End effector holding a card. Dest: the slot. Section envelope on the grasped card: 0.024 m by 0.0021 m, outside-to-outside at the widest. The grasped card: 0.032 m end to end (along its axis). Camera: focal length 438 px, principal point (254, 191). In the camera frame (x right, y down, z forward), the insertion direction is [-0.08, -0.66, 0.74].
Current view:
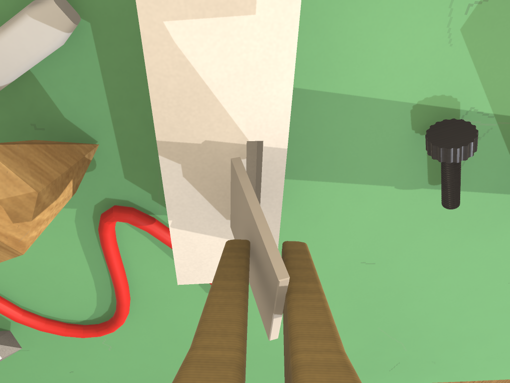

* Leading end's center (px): (234, 194)
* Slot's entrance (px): (253, 184)
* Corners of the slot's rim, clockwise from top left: (246, 141), (263, 140), (259, 221), (245, 222)
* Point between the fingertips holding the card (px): (266, 247)
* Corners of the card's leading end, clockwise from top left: (230, 157), (239, 156), (238, 224), (230, 226)
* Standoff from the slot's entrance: 2.4 mm
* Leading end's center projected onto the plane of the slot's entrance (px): (234, 187)
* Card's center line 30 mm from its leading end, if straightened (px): (241, 300)
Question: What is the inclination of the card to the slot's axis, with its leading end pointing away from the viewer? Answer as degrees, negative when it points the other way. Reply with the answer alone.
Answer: -7
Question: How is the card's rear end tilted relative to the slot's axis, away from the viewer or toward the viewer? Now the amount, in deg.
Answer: Away, 7°
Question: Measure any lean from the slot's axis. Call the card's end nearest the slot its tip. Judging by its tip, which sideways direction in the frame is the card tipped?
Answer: Left
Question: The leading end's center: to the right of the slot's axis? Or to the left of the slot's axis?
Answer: Left
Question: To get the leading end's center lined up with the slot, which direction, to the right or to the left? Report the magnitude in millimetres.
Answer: Right, 4.8 mm
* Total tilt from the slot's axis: 14°
